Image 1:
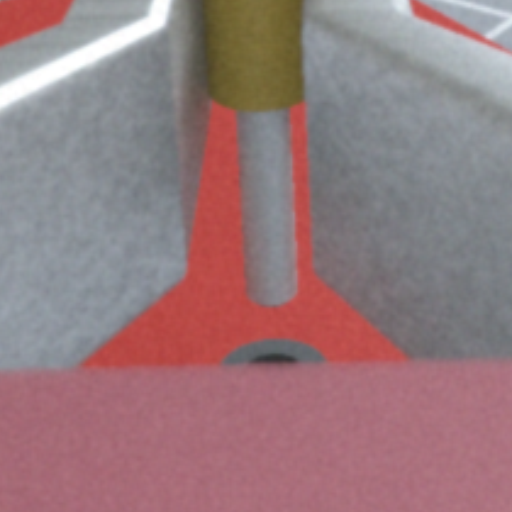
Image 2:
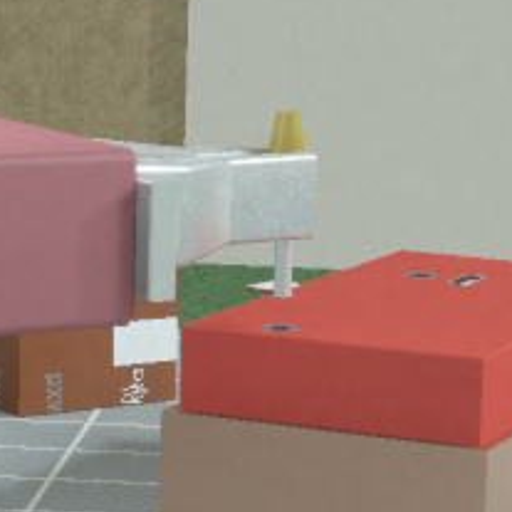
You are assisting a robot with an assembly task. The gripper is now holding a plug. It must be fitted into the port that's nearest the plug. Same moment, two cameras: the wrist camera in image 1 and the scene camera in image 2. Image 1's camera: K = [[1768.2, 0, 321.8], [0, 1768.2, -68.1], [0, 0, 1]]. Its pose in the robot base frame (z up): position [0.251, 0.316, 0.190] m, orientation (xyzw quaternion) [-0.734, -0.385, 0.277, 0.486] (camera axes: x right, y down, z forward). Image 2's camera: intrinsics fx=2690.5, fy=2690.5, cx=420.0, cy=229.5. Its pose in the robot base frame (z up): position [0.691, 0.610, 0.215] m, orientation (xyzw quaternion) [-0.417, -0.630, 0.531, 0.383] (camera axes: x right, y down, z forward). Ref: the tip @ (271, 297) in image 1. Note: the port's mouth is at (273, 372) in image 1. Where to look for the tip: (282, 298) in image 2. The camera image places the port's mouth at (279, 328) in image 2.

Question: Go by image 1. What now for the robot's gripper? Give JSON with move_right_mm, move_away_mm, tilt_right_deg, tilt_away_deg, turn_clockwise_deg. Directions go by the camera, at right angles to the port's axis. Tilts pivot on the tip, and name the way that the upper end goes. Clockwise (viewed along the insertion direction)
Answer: {"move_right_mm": -0.2, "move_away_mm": -0.2, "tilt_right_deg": 0, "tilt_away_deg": 0, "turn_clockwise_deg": 0}
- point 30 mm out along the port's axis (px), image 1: (255, 21)
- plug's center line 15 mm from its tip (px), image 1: (263, 123)
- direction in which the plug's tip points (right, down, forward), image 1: [0.03, 0.93, 0.37]
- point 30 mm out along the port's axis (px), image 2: (284, 194)
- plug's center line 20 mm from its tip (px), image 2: (285, 209)
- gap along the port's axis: 7 mm
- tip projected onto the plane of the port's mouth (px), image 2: (281, 328)
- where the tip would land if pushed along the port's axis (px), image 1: (275, 370)

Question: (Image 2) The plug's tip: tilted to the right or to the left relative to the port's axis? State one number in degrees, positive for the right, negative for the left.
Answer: 0
